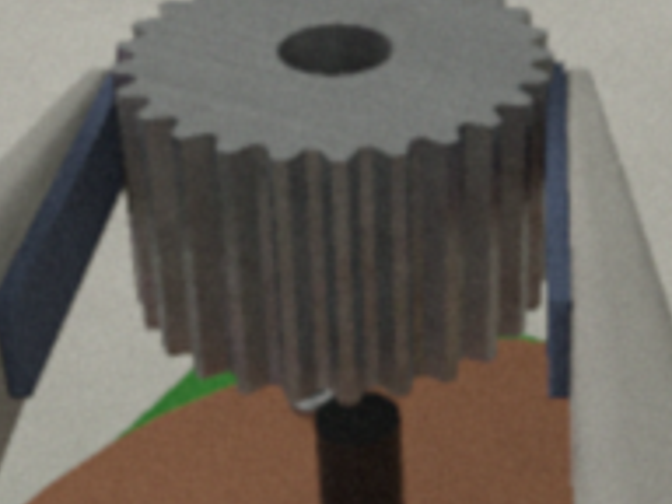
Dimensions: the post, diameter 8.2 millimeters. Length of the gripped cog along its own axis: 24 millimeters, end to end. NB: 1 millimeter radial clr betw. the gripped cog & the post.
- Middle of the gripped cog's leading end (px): (344, 274)
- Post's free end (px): (357, 417)
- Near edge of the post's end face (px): (359, 446)
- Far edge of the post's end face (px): (355, 389)
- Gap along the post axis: 11 mm
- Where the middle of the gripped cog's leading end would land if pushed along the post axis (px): (350, 371)
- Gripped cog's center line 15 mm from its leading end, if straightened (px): (336, 135)

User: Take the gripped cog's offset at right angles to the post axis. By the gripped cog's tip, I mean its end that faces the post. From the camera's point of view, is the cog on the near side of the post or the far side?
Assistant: The far side.

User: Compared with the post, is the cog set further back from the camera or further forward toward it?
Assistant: Further back
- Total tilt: 1°
